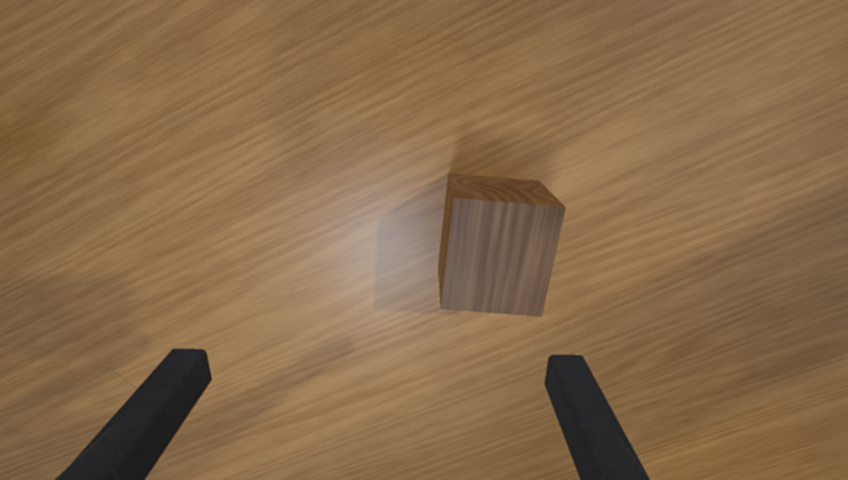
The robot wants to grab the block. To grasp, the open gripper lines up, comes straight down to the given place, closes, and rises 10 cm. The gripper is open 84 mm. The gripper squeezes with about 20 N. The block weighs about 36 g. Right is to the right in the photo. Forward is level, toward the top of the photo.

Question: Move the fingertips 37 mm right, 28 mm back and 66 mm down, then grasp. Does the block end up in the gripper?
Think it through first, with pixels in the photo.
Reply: Open fingertips: (385, 318) and (586, 321)
Their height above the table: 22 mm
Way in: clear.
Between the pads: nothing. They close 7 mm to the side of it.
Answer: No.
